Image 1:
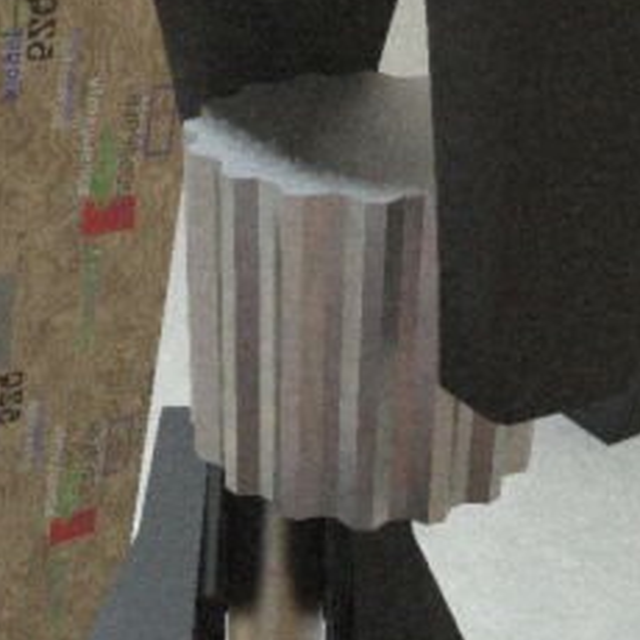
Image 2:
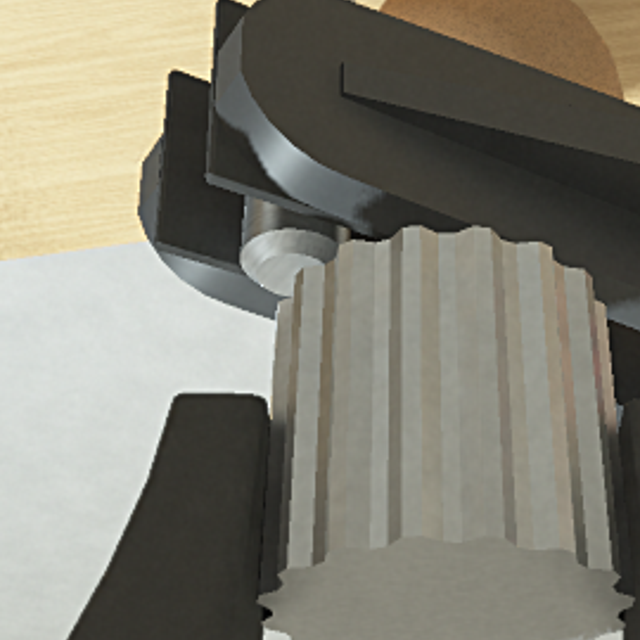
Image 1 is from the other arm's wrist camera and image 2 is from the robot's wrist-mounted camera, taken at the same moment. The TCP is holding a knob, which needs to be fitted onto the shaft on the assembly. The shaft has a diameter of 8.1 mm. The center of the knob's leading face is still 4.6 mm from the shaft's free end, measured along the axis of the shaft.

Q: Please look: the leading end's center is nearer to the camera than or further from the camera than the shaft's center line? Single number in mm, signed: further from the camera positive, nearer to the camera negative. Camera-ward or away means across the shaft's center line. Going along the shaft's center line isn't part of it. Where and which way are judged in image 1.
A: -9

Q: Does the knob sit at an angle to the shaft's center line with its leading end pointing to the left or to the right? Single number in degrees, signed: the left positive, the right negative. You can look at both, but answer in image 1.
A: 0

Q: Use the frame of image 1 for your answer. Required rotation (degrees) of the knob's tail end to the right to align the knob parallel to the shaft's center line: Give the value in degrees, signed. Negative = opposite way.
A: 0

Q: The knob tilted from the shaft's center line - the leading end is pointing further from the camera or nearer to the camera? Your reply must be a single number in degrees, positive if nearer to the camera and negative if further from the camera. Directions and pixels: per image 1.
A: 0
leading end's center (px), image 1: (360, 422)
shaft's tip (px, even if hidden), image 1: (276, 406)
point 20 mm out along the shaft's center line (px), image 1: (277, 168)
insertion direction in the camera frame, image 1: [0.00, 0.90, 0.43]
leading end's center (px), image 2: (440, 325)
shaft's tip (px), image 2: (293, 275)
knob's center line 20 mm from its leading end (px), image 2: (445, 587)
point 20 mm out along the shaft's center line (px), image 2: (278, 522)
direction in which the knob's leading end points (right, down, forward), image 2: [0.00, -0.83, 0.56]
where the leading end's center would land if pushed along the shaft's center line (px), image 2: (439, 274)
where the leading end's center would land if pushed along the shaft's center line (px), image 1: (358, 476)
